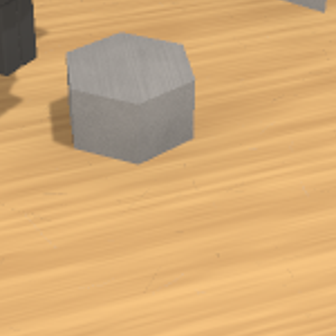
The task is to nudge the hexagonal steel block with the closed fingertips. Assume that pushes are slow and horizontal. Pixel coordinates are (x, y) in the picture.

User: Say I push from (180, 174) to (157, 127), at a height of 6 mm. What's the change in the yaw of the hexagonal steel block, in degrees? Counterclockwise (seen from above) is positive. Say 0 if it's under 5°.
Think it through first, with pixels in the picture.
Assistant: In the picture, it goes mostly up.
The center of mass is at (129, 95). Projected to the push's height, it's at (129, 111).
The push's line passes right of the center of mass.
Pushing up, right of the center of mass, turns it counterclockwise.
Answer: 17
